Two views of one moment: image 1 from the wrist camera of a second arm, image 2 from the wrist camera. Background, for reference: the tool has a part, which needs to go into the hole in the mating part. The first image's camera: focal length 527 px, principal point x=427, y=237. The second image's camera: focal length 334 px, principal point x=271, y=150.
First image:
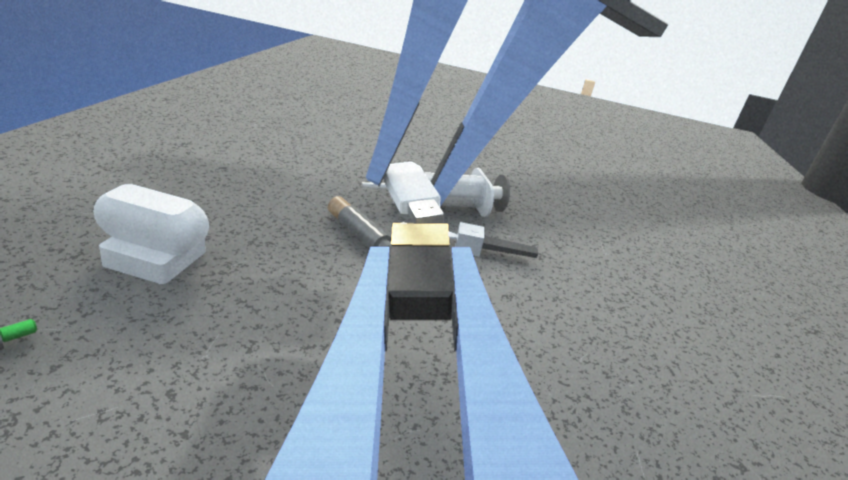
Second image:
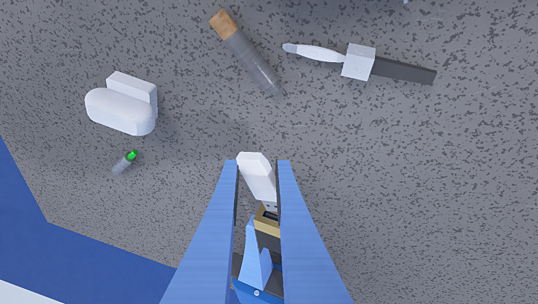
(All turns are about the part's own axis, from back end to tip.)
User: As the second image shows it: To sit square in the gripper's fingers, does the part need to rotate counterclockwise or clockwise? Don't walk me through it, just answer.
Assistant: Counterclockwise

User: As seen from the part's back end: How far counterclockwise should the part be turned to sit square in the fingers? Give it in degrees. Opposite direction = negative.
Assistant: 26

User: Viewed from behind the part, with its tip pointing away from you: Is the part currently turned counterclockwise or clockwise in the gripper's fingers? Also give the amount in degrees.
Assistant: 26° clockwise

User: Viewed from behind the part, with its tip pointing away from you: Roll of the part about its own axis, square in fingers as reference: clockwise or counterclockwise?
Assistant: Clockwise

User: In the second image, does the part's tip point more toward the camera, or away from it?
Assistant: Away
